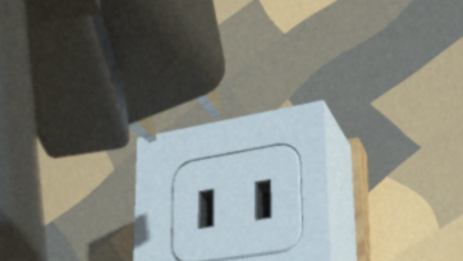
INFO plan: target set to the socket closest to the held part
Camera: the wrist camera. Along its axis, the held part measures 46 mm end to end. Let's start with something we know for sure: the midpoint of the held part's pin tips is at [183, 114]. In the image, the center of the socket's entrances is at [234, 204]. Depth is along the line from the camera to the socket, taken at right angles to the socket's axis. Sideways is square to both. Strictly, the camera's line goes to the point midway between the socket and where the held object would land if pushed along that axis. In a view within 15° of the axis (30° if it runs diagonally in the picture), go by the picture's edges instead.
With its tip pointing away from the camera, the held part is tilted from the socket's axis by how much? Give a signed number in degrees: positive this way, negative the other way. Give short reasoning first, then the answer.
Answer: If it were straight, the held part would be seen about 39° from end-on
It's seen about 39° from end-on
Its rear end leans 39 - 39 = 0°
So: 0
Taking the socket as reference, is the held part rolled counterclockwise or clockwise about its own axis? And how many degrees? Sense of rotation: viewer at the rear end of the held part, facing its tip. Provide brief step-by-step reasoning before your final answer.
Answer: Across its tip, its midline runs from [148, 128] to [220, 100]
Matched to the socket, that would run from [147, 122] to [220, 106]
So it's rolled about 10° counterclockwise
So: 10 degrees counterclockwise
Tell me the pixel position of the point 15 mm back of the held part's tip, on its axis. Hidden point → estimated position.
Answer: [139, 70]
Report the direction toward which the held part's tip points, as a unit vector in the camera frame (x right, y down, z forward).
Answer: [0.35, 0.23, 0.91]
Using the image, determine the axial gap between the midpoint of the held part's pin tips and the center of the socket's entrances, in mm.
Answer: 25.6
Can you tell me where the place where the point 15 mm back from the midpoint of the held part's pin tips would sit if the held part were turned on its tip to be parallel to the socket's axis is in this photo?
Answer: [139, 70]
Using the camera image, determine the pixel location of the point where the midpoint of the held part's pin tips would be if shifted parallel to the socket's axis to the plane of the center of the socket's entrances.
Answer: [240, 171]
